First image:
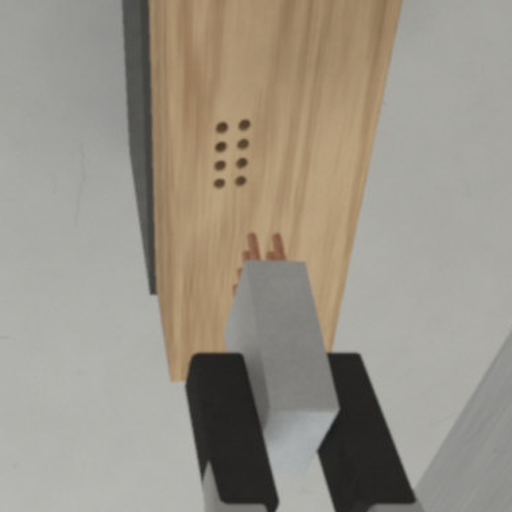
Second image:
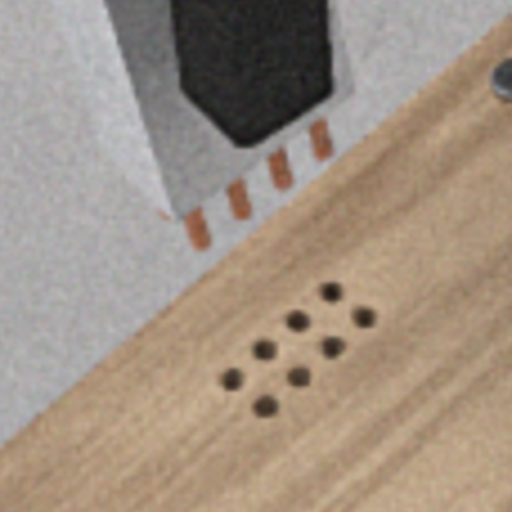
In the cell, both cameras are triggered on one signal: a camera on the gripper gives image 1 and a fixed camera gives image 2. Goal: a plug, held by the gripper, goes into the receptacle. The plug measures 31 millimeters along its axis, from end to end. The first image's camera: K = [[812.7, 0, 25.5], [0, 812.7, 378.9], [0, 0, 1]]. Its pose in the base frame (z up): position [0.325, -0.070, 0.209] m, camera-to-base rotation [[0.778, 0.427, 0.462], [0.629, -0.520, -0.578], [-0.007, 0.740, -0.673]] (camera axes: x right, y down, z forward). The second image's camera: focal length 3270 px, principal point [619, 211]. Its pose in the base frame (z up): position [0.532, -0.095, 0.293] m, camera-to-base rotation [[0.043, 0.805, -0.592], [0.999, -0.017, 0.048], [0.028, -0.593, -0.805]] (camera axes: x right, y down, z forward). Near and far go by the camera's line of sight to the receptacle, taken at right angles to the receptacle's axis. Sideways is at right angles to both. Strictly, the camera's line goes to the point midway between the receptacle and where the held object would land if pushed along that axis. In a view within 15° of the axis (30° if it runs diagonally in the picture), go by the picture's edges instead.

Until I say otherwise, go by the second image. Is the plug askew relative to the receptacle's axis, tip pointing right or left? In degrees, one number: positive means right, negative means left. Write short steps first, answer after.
Tip at [247, 182]
10 mm back along its center line: [222, 94]
If it were straight, that would be at [237, 89]
The difference has a component of 15.5 px left
At about 15.48 px/mm, that's 15.5 / 15.48 = 1.0 mm
Its rear end leans asin(1.0 / 10) = 6° that way, so its tip points right
Answer: 6
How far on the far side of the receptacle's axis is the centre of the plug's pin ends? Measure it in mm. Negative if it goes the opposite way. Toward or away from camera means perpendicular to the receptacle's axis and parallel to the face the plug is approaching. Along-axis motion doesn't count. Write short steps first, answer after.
The second image: tip at [247, 182], receptacle at [299, 346]
The first image: tip at [255, 262], receptacle at [231, 155]
Let g be the gap along the axis, d the offset away from the second image's camera, and s the offset to the right in the second image
s ≈ -2.5 mm
In the second image it looks 11.4 mm out along the axis: 0.56 g + 0.83 d + 0.01 s = 11.4
In the first image it looks 15.8 mm out along the axis: 0.57 g - 0.69 d - 0.44 s = 15.8
Solving: g = 23.4 mm, d = -2.0 mm
Answer: -2.0
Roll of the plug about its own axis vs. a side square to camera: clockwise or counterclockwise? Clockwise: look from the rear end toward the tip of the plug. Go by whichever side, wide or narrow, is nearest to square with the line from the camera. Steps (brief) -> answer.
Across its tip, its midline runs from [179, 231] to [313, 133]
Square to the camera, that would run from [164, 205] to [329, 158]
So it's rolled about 25° counterclockwise
Answer: counterclockwise
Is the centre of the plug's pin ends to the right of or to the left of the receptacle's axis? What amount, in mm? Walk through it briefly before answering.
Tip at [247, 182], receptacle at [299, 346]
Gap along the axis ≈ 23.3 mm
Pushed straight in, it lands at [267, 373]
Its miss has a component of 34.5 px left
Scale that way ≈ 13.69 px/mm
Offset = 34.5 / 13.69 = 2.5 mm
Answer: left, 2.5 mm
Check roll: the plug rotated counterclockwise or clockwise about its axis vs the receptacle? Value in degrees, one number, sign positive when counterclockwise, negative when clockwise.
-8
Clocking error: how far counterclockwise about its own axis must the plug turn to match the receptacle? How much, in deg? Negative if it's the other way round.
8
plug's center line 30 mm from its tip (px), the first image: [286, 434]
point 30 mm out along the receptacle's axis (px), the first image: [267, 275]
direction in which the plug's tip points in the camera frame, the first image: [0.04, -0.80, 0.60]
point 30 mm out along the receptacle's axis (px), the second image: [276, 93]
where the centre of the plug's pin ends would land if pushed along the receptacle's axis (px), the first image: [230, 172]
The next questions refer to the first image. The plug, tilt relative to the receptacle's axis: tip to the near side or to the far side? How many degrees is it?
near side, 4°
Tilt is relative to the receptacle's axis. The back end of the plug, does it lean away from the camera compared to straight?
Yes
